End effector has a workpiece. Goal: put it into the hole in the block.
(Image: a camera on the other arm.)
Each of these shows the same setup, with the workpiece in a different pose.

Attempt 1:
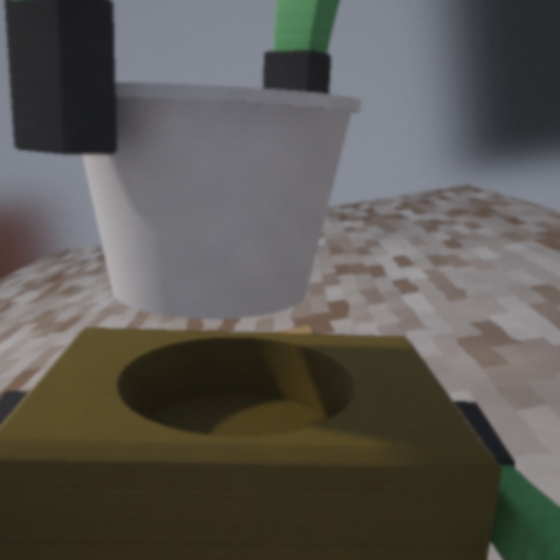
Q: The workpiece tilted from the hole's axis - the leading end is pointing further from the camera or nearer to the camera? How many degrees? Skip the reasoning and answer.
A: 0°

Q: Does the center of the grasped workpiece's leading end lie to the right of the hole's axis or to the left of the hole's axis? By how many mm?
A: 6 mm left

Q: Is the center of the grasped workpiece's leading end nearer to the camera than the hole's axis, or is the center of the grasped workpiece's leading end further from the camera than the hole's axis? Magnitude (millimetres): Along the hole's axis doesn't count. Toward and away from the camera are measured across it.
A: 4 mm further

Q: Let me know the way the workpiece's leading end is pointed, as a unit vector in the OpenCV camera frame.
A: [-0.05, 0.97, 0.26]

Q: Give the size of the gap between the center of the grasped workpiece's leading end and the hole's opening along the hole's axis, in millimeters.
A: 17

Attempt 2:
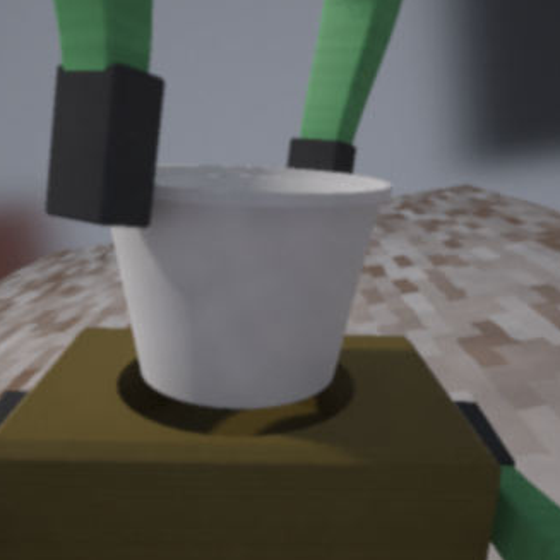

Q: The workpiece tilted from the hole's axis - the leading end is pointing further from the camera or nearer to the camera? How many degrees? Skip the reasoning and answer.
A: 0°

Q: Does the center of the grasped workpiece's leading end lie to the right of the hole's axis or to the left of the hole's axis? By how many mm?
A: 0 mm

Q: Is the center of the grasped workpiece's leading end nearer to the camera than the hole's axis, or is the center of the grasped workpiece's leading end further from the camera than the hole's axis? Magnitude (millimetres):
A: 1 mm nearer

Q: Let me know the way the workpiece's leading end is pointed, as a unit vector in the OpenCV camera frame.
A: [-0.05, 0.97, 0.25]

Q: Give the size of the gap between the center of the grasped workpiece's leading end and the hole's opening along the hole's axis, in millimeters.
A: 3

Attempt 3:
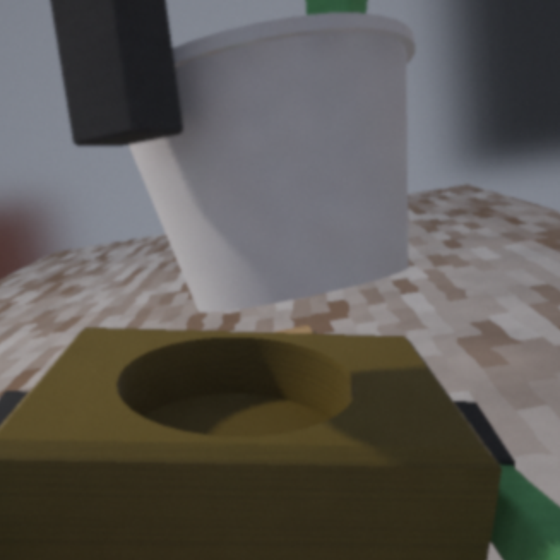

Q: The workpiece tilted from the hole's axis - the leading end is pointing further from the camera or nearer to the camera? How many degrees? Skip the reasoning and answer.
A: 11° nearer

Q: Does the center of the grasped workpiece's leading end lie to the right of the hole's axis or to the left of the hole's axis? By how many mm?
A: 11 mm right

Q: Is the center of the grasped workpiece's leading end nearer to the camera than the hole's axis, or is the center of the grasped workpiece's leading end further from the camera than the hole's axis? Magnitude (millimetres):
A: 9 mm nearer

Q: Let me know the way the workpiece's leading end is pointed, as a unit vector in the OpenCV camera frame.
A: [0.21, 0.98, 0.07]

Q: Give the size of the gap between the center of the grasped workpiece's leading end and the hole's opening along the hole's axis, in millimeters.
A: 22

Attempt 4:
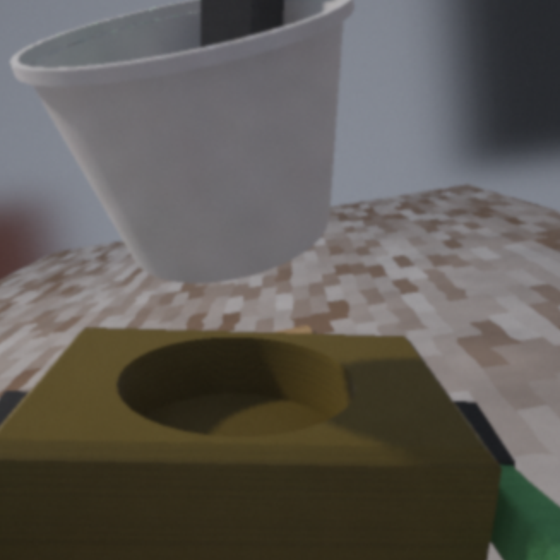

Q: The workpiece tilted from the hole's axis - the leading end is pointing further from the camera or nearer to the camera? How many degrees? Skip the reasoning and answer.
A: 17° further

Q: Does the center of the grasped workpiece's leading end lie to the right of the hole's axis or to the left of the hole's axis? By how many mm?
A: 2 mm left

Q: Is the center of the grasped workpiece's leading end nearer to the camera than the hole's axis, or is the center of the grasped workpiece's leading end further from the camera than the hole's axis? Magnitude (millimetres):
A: 2 mm further

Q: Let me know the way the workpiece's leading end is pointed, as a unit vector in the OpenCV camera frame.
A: [0.16, 0.83, 0.53]

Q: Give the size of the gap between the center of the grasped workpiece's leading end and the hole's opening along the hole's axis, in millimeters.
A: 30

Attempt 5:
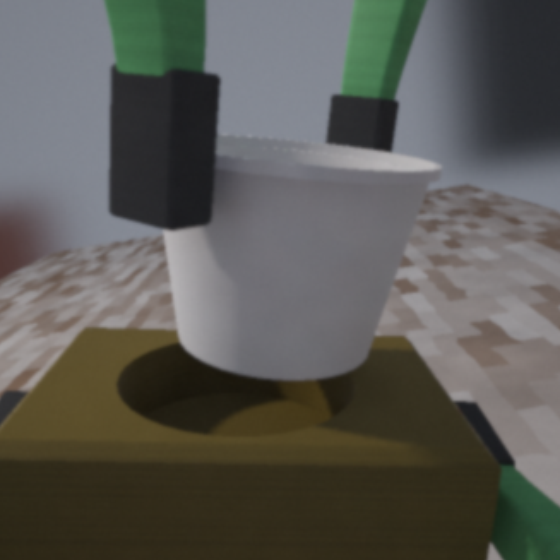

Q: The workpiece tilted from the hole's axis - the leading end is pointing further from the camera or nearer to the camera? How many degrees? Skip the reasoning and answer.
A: 2° further

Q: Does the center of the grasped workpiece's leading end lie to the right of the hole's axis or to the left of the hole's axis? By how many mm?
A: 7 mm right

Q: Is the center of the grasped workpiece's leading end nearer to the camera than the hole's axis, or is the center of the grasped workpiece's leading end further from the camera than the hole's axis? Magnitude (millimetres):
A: 2 mm further

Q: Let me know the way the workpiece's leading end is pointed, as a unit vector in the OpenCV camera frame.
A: [-0.10, 0.95, 0.29]

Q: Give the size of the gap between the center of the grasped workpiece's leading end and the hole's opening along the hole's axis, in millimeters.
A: 8

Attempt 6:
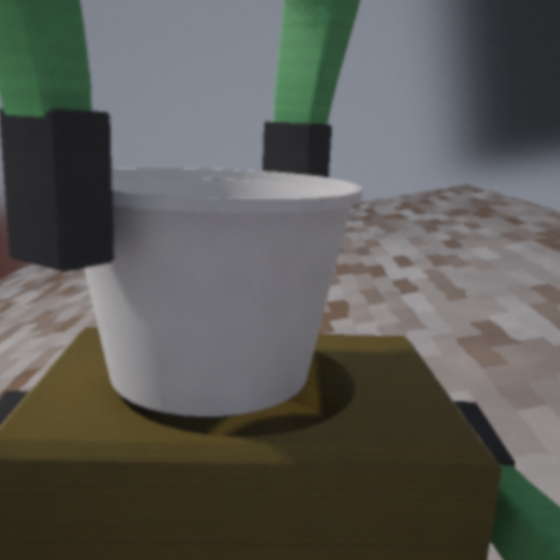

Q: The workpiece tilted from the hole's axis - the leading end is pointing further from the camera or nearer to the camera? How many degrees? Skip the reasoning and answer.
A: 0°

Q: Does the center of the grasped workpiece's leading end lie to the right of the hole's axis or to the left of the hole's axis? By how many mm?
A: 5 mm left

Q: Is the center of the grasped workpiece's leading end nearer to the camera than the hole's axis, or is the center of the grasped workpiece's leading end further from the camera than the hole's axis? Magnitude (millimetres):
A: 2 mm nearer

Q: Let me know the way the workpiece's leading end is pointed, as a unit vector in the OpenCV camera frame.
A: [-0.05, 0.97, 0.26]

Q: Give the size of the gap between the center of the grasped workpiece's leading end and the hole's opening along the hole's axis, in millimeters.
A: 2

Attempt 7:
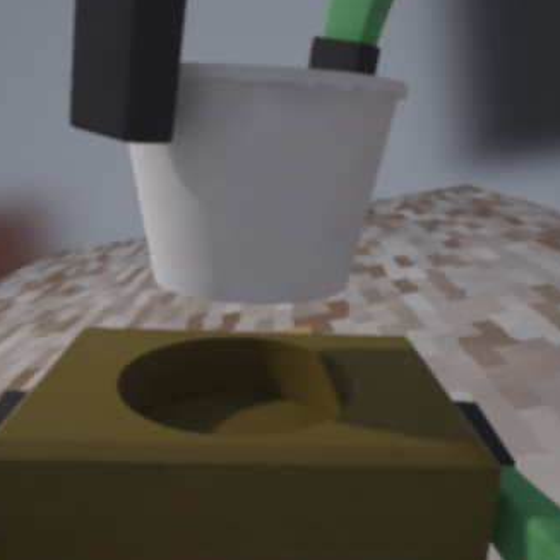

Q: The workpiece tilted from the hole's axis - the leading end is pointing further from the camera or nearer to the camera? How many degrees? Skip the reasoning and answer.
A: 0°

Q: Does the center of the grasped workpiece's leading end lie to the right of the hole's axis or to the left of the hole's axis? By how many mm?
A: 2 mm right

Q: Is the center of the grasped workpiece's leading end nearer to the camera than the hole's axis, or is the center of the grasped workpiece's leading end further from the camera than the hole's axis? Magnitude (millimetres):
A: 3 mm further

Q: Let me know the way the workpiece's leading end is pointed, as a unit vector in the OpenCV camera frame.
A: [-0.05, 0.97, 0.25]

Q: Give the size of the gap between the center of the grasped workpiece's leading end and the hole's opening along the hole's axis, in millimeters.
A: 20

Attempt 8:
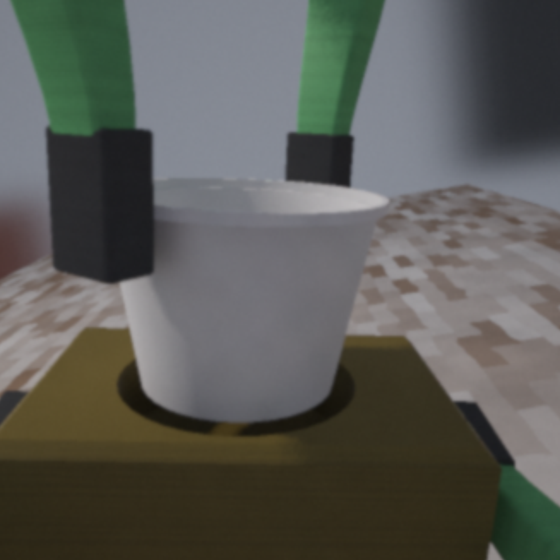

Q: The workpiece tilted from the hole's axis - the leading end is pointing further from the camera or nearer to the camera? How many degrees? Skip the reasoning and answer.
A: 0°

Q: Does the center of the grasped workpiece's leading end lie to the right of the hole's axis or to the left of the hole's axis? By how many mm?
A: 0 mm

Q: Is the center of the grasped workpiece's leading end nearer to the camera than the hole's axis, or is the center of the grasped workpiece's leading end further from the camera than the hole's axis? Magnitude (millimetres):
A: 0 mm

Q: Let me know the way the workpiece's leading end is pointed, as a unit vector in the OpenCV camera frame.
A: [-0.05, 0.97, 0.26]

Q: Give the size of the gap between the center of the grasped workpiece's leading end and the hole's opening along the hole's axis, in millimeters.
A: 0
